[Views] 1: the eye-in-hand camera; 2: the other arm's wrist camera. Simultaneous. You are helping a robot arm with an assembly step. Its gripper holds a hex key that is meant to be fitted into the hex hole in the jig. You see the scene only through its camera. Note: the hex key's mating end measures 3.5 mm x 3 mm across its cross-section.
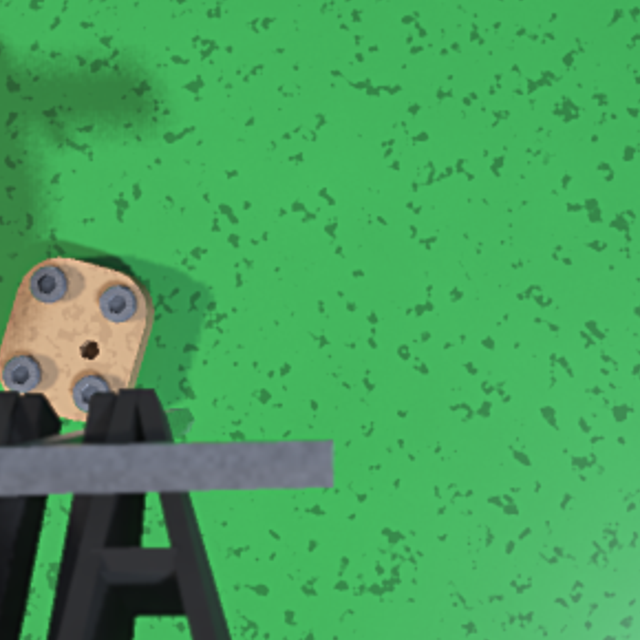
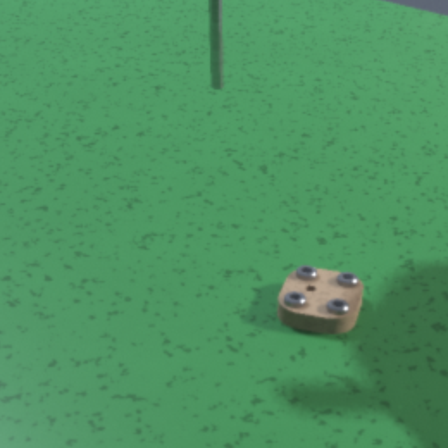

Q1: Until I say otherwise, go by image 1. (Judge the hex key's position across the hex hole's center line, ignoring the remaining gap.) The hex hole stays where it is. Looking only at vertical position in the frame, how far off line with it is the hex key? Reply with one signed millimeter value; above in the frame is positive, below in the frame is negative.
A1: -6.1 mm

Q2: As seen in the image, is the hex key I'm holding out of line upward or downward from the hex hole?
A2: downward

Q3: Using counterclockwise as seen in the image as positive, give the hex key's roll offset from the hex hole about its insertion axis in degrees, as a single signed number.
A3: 17

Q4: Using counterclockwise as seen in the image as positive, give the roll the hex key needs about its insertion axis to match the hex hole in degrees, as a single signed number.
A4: -17

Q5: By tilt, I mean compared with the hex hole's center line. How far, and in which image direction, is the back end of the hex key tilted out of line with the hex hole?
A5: 2° to the right

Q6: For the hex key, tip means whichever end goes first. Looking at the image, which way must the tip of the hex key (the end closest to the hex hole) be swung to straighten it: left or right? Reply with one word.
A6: right

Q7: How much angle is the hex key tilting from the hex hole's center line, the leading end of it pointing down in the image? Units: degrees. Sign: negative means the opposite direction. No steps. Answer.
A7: 3
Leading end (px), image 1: [181, 420]
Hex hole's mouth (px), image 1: [89, 349]
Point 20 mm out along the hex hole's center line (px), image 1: [52, 354]
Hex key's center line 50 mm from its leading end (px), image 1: [60, 457]
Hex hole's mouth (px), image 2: [310, 288]
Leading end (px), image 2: [217, 87]
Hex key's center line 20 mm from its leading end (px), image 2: [215, 15]
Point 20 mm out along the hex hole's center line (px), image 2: [315, 231]
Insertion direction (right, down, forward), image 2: [-0.04, 0.83, 0.55]
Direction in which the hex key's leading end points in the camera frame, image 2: [0.00, 0.80, 0.60]
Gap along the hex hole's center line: 60.7 mm
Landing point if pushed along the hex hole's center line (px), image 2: [215, 276]
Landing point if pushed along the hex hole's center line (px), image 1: [253, 384]

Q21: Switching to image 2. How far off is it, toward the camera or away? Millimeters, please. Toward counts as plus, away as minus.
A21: -4.8 mm

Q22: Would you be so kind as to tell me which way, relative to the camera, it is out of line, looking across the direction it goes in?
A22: Away from the camera
